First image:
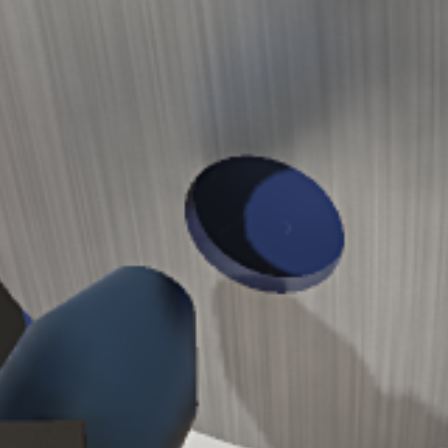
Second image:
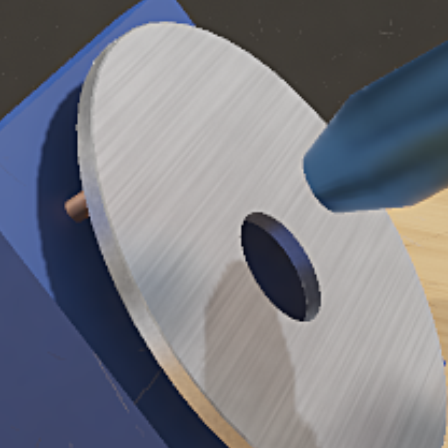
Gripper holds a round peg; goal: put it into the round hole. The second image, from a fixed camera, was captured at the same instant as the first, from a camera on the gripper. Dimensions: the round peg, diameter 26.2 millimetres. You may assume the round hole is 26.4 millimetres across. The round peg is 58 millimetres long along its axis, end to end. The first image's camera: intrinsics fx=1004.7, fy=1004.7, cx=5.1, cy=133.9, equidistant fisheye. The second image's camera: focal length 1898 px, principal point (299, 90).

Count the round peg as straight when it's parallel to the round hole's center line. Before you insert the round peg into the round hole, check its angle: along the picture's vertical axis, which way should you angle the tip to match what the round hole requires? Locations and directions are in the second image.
Down
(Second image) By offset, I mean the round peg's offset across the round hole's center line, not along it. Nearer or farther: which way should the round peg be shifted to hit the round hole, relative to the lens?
Farther
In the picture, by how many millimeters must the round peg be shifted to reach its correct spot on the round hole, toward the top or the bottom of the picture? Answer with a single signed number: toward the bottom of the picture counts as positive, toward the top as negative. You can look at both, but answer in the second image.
+10.6 mm
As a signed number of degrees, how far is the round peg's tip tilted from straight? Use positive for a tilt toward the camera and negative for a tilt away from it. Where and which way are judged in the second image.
-2.5°
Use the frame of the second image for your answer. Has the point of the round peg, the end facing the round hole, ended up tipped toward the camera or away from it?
Away from it
